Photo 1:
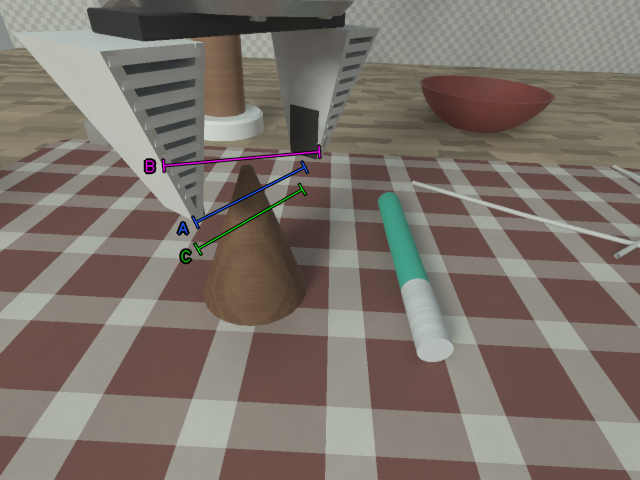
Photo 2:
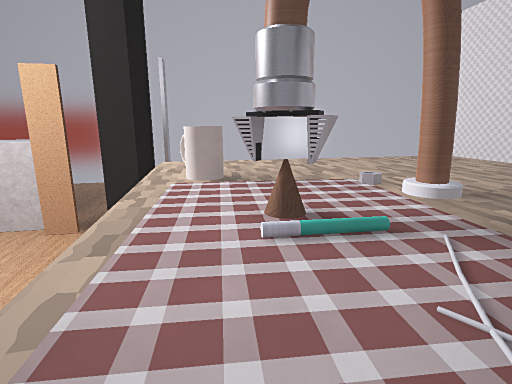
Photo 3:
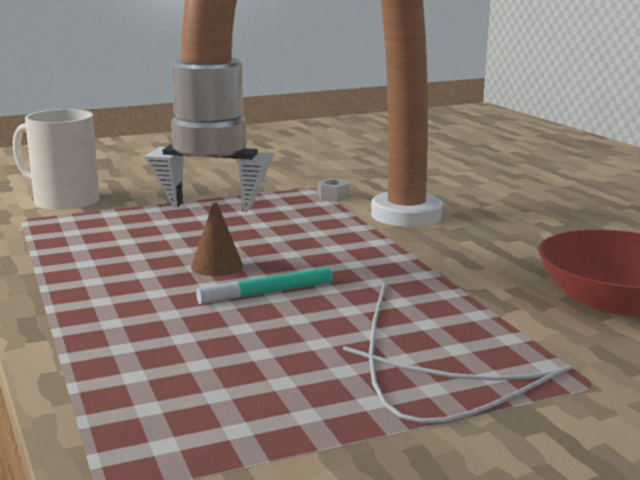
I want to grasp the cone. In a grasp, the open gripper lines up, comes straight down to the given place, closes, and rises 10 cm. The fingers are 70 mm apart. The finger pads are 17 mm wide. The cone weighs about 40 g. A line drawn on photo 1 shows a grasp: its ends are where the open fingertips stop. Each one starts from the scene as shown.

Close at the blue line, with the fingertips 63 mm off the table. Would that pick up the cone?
Yes

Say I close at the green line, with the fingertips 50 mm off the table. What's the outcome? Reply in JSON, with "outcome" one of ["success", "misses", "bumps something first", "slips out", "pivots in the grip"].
{"outcome": "success"}

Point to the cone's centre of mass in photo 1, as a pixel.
[253, 259]
